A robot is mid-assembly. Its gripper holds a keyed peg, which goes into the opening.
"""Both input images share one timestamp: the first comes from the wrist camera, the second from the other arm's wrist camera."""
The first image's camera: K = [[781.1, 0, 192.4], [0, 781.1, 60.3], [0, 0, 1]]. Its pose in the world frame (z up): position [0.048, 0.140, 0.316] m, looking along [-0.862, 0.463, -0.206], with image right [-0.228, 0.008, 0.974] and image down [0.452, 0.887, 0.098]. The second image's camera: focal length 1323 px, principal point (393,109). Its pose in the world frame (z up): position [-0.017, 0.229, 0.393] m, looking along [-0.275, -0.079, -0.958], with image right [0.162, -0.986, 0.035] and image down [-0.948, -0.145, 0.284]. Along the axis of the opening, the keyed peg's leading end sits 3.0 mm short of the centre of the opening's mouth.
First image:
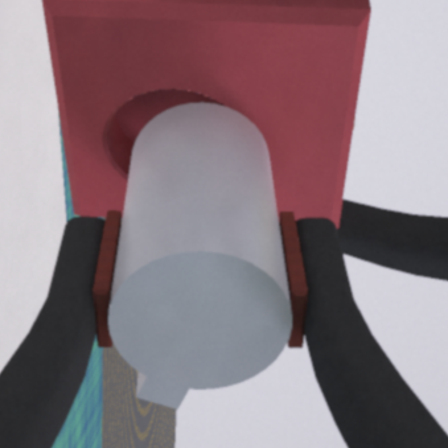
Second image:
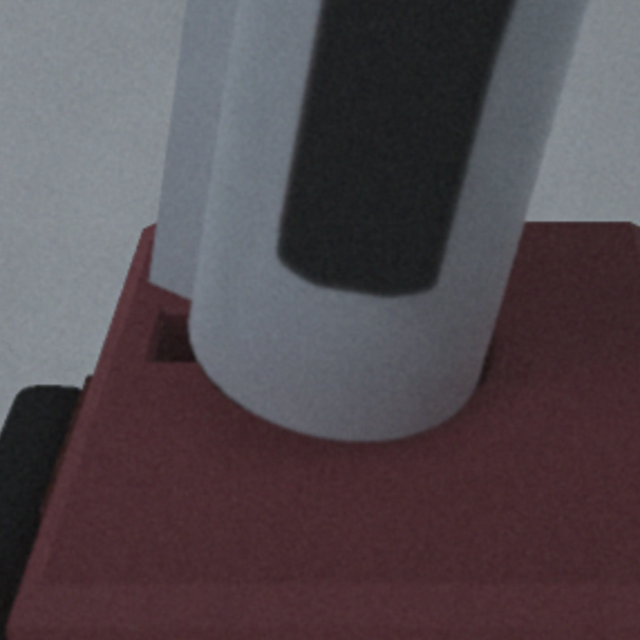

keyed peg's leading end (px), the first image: (200,162)
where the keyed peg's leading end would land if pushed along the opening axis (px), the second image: (337,364)
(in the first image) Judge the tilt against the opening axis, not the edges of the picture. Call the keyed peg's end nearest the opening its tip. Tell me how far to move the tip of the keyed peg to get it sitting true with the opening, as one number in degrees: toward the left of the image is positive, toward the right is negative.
-3°
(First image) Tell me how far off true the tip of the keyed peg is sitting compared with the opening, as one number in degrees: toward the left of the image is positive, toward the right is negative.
3°
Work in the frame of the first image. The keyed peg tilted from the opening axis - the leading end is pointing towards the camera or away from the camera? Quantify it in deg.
away, 12°
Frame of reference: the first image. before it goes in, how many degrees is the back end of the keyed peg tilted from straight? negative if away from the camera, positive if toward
+12°
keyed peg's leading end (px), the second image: (336,335)
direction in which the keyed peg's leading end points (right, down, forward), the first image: [0.01, -0.44, 0.90]
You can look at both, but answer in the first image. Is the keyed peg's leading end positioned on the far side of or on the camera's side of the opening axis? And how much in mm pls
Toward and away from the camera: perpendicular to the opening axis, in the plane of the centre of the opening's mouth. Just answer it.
far side, 1 mm
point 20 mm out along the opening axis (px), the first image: (164,229)
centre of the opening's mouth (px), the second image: (350,332)
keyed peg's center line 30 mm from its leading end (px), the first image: (200,274)
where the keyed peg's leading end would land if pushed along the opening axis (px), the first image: (201,151)
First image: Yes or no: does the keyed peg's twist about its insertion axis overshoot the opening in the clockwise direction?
Yes
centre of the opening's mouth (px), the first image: (176,146)
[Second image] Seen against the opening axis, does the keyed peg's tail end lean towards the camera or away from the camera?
towards
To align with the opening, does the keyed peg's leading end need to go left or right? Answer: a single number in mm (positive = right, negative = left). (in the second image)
+1
